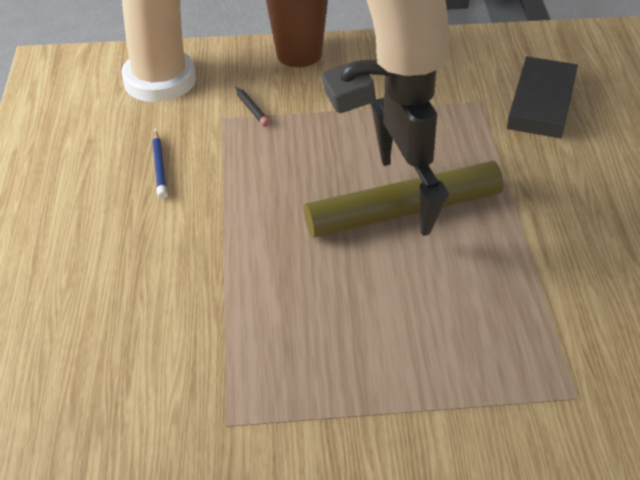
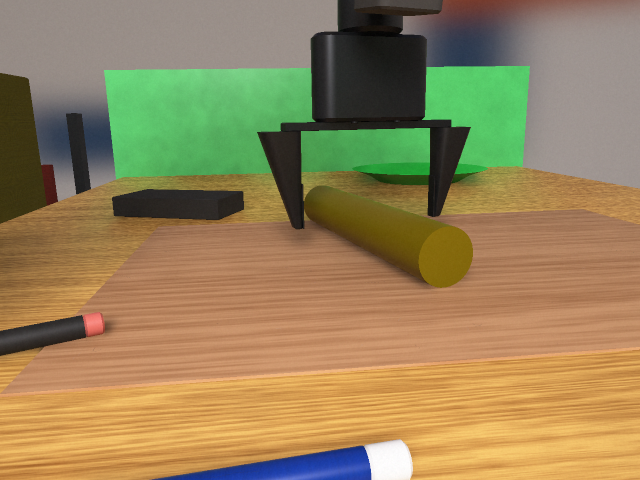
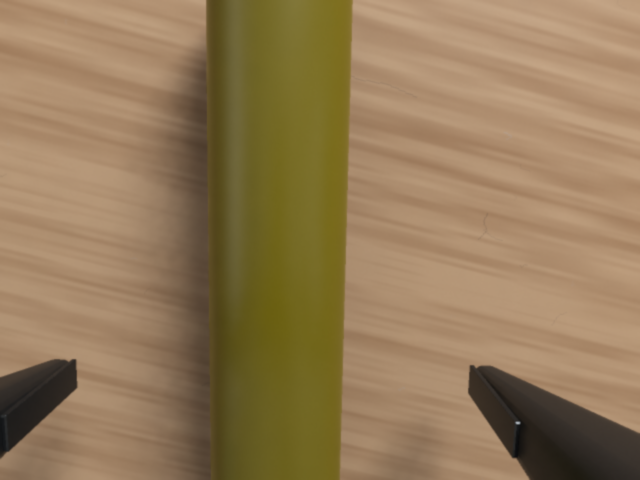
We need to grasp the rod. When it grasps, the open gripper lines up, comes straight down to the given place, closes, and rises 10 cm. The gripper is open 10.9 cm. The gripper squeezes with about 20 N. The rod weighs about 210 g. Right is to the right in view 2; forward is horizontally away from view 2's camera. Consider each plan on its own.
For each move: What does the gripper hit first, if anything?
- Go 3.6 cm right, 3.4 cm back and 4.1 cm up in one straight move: Nothing
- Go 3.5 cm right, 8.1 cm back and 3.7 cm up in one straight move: Nothing
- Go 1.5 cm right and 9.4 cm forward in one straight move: The rod
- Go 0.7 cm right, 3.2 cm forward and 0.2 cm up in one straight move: Nothing
